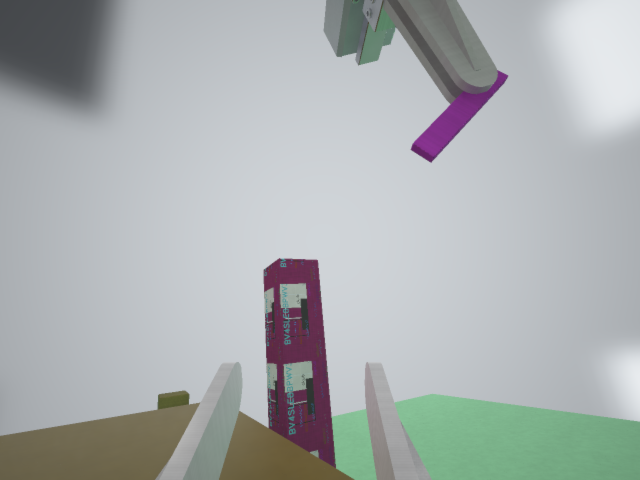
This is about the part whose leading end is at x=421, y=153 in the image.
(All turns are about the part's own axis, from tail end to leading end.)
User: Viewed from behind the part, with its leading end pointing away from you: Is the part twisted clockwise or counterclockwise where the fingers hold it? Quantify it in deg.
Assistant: clockwise, 8°
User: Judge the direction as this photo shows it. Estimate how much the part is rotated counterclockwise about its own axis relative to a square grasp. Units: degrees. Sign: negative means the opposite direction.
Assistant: 8
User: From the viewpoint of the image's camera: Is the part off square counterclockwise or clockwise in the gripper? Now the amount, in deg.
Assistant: counterclockwise, 8°
